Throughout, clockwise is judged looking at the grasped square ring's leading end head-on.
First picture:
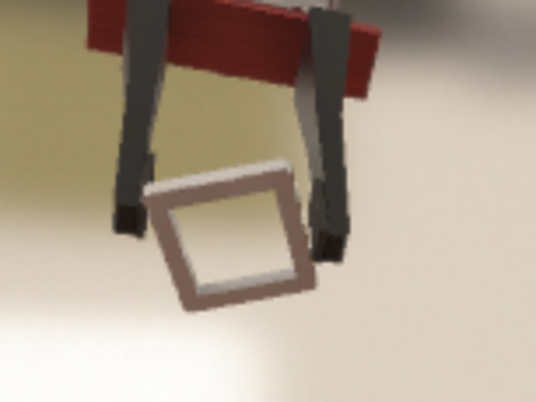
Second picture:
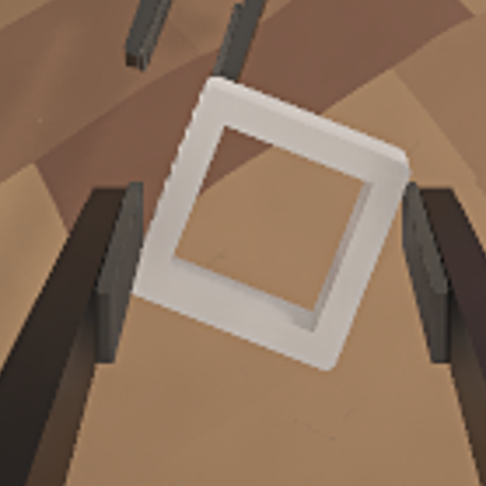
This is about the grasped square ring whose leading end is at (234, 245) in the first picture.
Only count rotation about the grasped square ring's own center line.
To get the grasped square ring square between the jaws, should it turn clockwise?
yes
